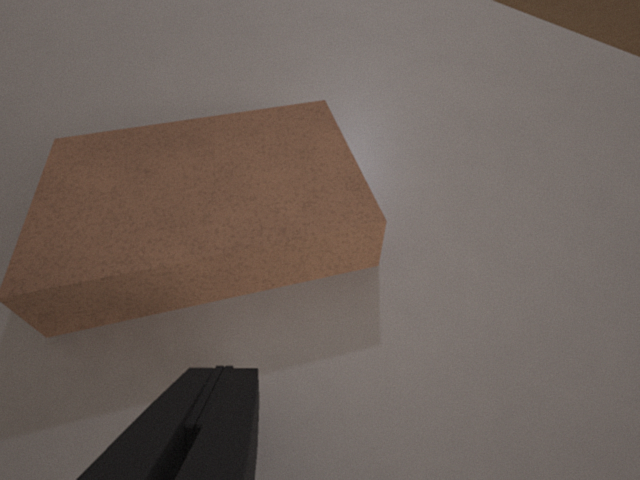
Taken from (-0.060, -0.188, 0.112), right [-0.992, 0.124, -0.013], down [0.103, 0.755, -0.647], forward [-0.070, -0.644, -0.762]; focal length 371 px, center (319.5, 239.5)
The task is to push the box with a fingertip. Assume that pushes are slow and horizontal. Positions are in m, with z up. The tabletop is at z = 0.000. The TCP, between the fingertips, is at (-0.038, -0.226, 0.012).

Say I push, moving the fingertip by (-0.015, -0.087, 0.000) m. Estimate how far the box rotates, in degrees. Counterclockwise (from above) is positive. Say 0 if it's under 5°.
33

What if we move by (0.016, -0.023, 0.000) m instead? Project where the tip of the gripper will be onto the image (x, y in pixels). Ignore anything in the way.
(177, 311)
